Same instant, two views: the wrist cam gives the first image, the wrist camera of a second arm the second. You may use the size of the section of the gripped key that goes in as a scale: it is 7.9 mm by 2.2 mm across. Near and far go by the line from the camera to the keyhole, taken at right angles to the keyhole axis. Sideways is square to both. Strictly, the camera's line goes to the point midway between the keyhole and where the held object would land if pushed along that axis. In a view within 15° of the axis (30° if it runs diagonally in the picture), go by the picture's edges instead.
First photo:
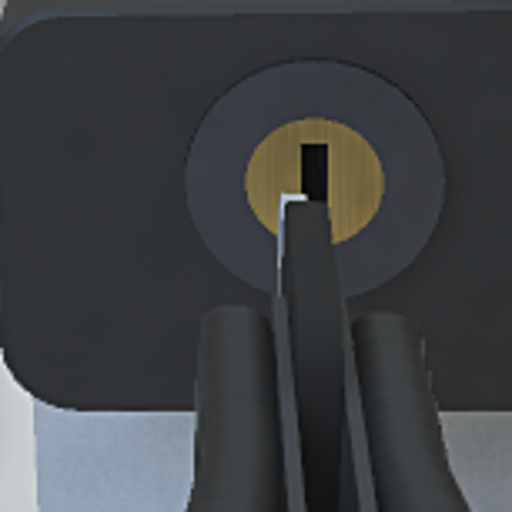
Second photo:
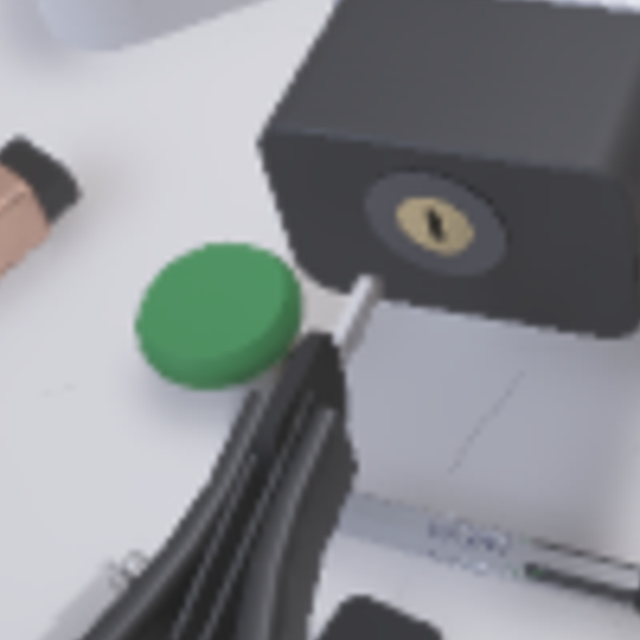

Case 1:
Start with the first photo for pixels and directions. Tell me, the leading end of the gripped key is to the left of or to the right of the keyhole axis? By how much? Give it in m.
left, 0.0028 m
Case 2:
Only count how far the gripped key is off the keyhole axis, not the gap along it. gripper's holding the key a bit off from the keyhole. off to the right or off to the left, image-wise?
to the left
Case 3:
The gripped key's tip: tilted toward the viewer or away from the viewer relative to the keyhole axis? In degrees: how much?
away, 1°
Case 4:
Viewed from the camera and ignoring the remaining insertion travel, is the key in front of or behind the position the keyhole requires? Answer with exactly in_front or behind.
in_front
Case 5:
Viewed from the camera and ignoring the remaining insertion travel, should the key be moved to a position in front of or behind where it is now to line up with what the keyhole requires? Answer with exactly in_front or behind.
behind
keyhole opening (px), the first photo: [314, 182]
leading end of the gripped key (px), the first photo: [289, 220]
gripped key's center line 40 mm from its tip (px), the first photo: [312, 475]
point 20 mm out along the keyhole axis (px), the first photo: [328, 280]
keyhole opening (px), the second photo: [435, 225]
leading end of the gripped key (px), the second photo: [375, 281]
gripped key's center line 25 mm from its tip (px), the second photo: [318, 397]
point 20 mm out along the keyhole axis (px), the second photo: [396, 311]
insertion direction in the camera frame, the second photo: [0.23, -0.74, 0.64]
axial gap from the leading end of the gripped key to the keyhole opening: 0.0186 m
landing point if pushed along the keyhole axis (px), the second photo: [412, 202]
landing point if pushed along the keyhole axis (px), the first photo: [280, 134]
